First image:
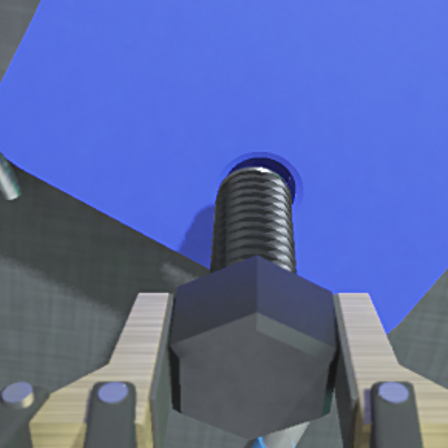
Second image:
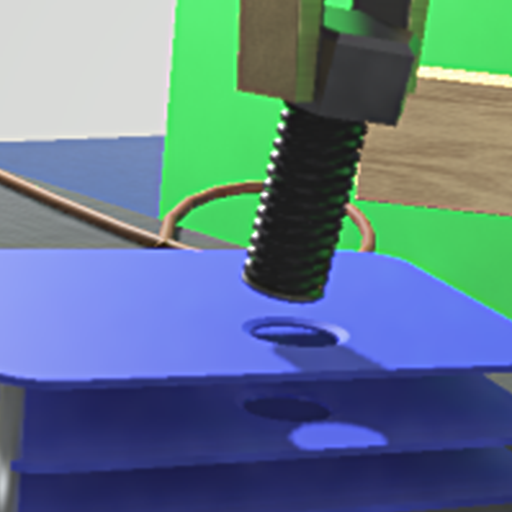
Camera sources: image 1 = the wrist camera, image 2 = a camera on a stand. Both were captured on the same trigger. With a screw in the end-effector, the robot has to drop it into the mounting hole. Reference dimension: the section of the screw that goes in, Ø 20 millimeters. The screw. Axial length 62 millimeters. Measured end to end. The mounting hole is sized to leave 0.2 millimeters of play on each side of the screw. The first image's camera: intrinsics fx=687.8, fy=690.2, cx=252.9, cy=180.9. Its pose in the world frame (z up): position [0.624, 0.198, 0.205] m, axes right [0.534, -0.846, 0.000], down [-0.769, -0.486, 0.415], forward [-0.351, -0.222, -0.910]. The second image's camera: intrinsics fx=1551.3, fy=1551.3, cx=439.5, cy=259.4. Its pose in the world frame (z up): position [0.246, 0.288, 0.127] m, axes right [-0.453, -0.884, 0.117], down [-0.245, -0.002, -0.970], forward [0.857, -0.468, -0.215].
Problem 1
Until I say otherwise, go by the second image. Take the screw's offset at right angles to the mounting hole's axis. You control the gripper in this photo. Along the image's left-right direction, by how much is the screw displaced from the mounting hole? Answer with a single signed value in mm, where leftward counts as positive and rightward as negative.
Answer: +4 mm
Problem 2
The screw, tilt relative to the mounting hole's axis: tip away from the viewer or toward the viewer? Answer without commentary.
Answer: away
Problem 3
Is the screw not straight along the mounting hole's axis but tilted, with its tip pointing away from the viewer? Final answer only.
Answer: yes
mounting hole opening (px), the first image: [259, 192]
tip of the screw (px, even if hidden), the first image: [253, 196]
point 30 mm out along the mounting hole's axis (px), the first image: [260, 247]
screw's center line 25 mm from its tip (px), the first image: [253, 259]
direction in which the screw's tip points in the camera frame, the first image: [0.00, -0.57, 0.82]
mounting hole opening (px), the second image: [295, 331]
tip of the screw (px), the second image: [282, 287]
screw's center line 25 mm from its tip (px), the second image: [308, 183]
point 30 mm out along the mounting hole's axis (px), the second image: [308, 200]
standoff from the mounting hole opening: 10 mm
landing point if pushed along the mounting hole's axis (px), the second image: [278, 329]
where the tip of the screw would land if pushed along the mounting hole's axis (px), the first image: [253, 180]
